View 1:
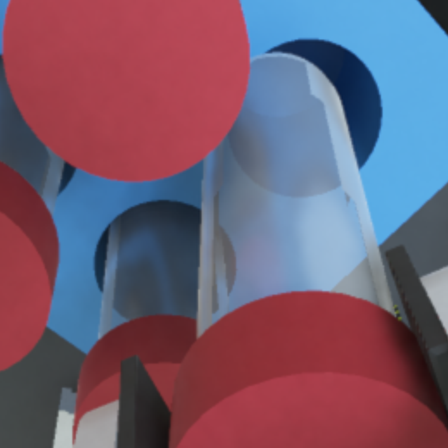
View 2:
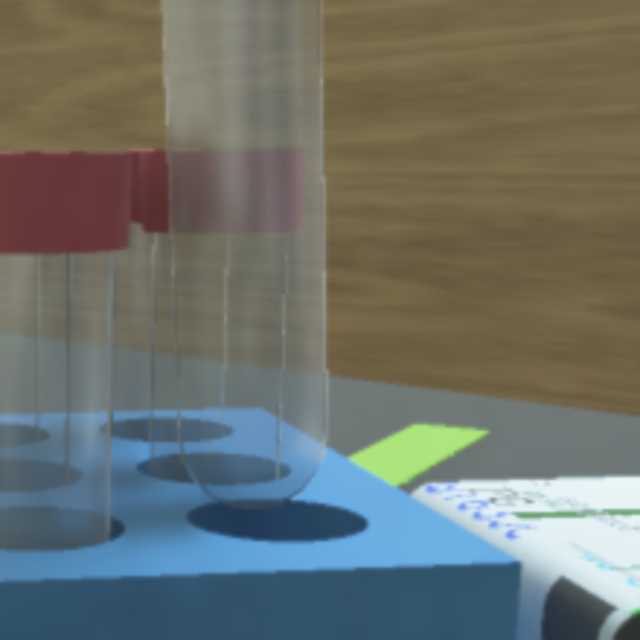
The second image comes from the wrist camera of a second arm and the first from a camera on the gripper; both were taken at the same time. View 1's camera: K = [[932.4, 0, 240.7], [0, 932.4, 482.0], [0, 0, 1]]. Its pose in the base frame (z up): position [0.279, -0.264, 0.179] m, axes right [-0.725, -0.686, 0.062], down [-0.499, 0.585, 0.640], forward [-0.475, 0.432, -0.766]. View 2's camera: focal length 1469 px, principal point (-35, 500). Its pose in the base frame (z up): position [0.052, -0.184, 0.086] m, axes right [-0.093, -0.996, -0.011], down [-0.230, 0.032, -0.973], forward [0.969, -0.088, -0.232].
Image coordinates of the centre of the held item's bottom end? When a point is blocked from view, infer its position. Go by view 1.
(272, 104)
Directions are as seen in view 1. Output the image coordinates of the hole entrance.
(304, 122)
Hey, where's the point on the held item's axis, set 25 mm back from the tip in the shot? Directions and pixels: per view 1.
(279, 176)
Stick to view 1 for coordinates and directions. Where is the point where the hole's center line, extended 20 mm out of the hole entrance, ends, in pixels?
(321, 173)
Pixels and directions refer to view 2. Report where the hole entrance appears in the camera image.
(276, 519)
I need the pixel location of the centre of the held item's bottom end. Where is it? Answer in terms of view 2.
(254, 506)
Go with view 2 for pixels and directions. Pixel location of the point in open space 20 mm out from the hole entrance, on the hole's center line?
(282, 367)
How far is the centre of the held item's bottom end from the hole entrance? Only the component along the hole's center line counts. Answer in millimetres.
0.5 mm
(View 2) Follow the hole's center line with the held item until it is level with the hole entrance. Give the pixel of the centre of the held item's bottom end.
(254, 509)
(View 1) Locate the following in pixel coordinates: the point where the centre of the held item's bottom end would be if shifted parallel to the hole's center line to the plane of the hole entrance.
(271, 103)
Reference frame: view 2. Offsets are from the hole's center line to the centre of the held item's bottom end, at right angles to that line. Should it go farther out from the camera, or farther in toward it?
Farther in toward the camera, 4.9 mm.
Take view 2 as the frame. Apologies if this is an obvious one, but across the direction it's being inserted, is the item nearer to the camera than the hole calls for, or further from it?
further
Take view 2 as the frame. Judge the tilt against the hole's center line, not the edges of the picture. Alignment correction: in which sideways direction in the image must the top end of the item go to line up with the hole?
Right
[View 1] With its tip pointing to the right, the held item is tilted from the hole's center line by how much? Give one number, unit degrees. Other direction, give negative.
+3.3
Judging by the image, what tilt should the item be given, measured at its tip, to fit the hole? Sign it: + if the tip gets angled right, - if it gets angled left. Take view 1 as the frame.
-3.3°
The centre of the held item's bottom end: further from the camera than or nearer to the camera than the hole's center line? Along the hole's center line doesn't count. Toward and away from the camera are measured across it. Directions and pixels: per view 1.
nearer
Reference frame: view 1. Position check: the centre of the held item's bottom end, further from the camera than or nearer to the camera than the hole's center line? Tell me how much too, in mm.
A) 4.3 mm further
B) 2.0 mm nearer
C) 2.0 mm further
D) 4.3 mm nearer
D
